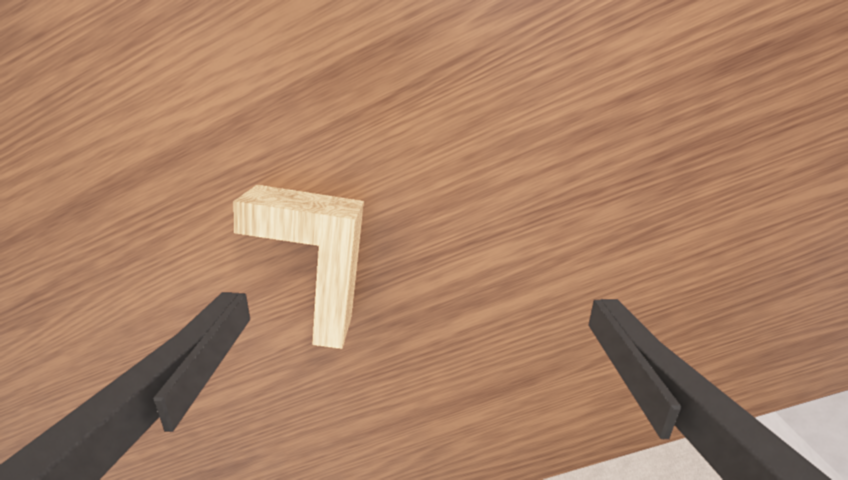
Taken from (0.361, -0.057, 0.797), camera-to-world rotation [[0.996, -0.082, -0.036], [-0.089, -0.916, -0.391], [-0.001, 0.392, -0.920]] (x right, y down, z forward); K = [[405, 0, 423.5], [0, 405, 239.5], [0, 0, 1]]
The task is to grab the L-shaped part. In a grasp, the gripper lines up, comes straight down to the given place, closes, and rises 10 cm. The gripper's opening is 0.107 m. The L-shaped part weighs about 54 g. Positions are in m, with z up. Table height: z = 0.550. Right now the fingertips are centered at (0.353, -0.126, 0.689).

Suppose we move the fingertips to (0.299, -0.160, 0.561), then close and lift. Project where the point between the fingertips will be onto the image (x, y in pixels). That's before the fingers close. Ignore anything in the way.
(342, 250)

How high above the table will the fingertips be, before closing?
0.011 m

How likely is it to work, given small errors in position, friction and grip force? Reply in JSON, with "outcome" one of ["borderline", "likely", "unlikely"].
{"outcome": "likely"}

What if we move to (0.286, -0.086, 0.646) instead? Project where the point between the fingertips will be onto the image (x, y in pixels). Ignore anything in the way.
(235, 170)

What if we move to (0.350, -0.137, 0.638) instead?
(415, 267)

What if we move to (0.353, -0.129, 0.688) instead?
(421, 316)

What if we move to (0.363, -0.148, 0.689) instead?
(456, 362)

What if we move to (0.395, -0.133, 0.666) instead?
(536, 283)

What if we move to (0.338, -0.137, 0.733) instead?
(354, 463)

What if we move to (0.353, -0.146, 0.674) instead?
(425, 333)
